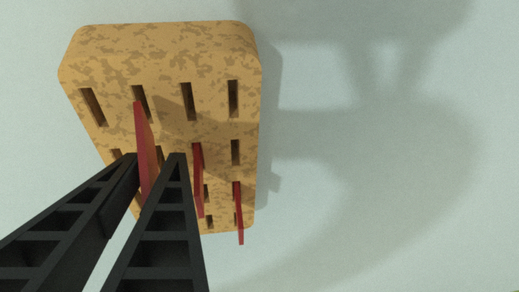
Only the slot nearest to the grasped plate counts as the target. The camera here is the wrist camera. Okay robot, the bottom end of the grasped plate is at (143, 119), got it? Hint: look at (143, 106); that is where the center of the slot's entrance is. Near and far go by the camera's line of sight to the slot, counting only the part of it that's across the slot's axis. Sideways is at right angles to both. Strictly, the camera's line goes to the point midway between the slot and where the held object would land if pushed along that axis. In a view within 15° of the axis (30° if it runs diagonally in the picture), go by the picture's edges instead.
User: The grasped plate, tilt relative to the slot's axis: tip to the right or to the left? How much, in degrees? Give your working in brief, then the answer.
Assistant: Tip at (143, 119)
30 mm back along its center line: (150, 179)
If it were straight, that would be at (135, 181)
The difference has a component of 14.9 px to the right
At about 3.07 px/mm, that's 14.9 / 3.07 = 4.9 mm
Its back end leans asin(4.9 / 30) = 9° that way, so its tip points to the left
Answer: 9° left

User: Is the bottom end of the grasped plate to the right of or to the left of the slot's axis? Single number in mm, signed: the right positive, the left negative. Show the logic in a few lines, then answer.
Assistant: Tip at (143, 119), slot at (143, 106)
Gap along the axis ≈ 8.0 mm
Pushed straight in, it lands at (145, 106)
Its miss has a component of 2.6 px to the right
Scale that way ≈ 2.54 px/mm
Offset = 2.6 / 2.54 = 1.0 mm
Answer: 1.0
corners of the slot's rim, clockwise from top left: (130, 86), (141, 85), (153, 124), (144, 125)
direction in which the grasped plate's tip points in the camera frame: [-0.30, -0.74, 0.60]
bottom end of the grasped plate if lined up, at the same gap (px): (141, 120)
